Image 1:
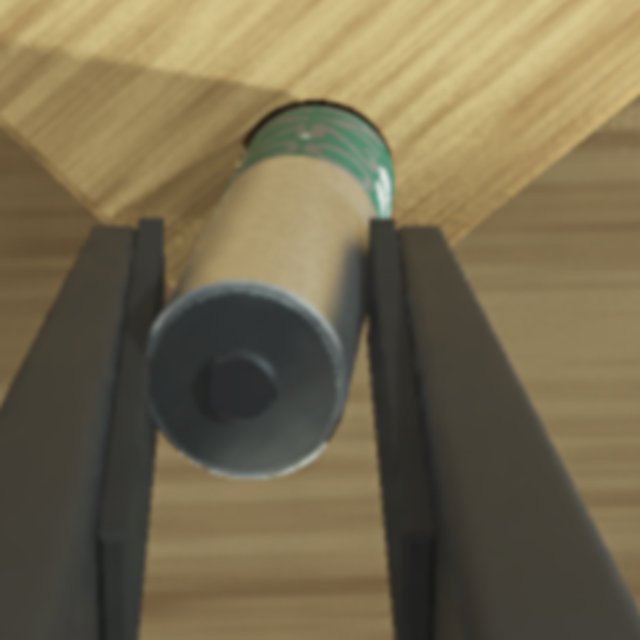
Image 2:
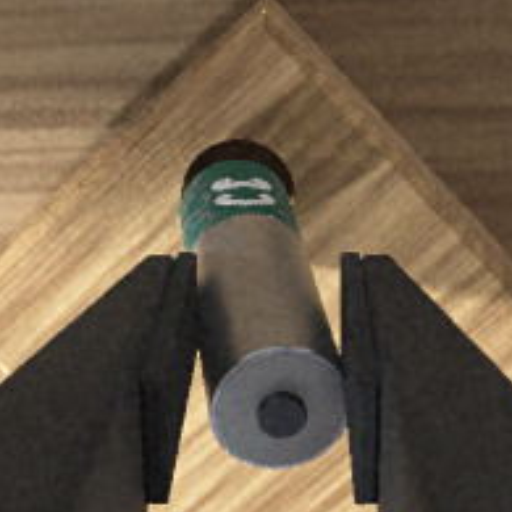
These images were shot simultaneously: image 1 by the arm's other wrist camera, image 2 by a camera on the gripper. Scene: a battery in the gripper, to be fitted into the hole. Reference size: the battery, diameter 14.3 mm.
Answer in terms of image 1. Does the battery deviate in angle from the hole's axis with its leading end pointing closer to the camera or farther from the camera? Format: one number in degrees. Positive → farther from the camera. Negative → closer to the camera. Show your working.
Leading end at (318, 179)
50 mm back along its center line: (243, 382)
If it were straight, that would be at (336, 500)
The difference has a component of 113.1 px closer to the camera
At about 12.65 px/mm, that's 113.1 / 12.65 = 8.9 mm
Its tail end leans asin(8.9 / 50) = 10° that way, so its leading end points farther from the camera
Answer: 10

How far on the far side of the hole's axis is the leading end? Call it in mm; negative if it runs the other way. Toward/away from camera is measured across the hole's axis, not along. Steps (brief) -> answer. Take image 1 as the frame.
Image 1: leading end at (318, 179), hole at (314, 171)
Image 2: leading end at (234, 209), hole at (238, 195)
Let g be the gap along the axis, d the offset away from image 1's camera, and s the offset to the right in image 1
s ≈ 0.3 mm
In image 1 it looks 0.8 mm out along the axis: 0.44 g + 0.9 d = 0.8
In image 2 it looks 1.9 mm out along the axis: 0.23 g - 0.95 d + 0.22 s = 1.9
Solving: g = 3.9 mm, d = -1.0 mm
Answer: -1.0
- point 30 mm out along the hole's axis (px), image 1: (322, 334)
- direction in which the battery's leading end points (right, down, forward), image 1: [0.13, -0.13, 0.98]
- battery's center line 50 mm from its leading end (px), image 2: (281, 411)
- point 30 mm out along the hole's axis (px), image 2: (227, 255)
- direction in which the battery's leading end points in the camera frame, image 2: [-0.13, -0.44, 0.89]
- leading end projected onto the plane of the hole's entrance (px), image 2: (235, 202)
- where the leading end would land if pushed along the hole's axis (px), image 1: (317, 161)
